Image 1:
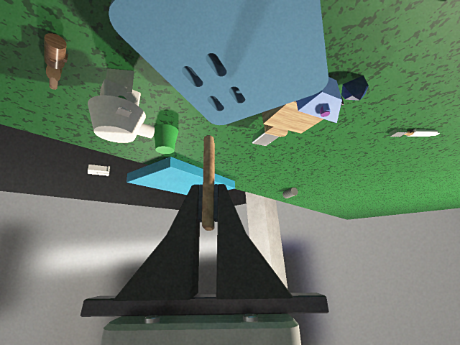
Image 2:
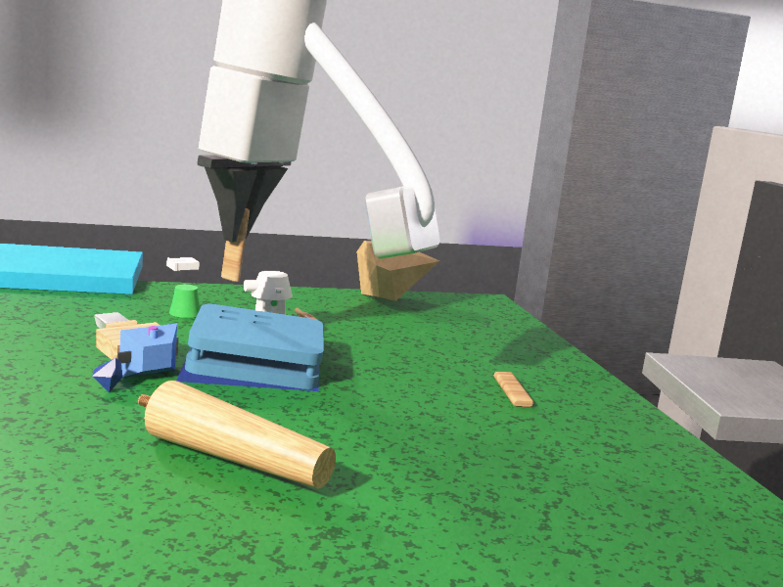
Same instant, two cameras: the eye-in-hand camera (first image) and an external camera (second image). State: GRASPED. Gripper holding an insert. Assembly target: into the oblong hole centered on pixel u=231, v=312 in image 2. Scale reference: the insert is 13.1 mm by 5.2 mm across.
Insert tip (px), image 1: (209, 140)
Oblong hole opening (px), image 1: (215, 103)
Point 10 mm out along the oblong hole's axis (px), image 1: (215, 118)
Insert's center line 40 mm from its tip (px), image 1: (208, 212)
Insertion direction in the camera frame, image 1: [-0.03, -0.92, 0.38]
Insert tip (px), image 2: (230, 279)
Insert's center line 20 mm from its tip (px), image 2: (234, 249)
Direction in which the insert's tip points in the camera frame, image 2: [-0.18, 0.95, 0.24]
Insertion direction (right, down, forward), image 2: [-0.18, 0.95, 0.24]
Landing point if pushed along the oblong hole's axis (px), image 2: (226, 308)
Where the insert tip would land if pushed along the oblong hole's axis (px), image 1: (209, 111)

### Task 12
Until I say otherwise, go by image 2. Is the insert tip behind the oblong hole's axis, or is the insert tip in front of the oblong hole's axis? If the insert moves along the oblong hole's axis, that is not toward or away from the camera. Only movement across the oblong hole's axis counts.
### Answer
Behind

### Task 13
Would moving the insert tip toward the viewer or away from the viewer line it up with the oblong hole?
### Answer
Toward

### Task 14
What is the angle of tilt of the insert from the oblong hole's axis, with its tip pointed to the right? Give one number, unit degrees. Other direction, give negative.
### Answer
0

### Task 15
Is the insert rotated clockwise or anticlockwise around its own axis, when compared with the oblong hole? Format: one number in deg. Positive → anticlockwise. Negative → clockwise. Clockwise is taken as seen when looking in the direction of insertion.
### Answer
-27

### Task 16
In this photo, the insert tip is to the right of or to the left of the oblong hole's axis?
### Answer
Left

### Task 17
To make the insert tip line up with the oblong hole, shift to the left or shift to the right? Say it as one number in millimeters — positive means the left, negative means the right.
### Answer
-4

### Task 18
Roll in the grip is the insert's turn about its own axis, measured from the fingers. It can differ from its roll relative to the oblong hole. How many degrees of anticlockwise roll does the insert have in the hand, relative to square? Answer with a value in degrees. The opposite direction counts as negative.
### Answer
0

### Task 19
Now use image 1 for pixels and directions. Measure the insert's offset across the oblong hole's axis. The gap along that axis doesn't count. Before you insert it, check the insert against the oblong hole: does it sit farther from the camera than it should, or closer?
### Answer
Farther

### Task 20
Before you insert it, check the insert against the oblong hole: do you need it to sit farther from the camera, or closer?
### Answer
Closer
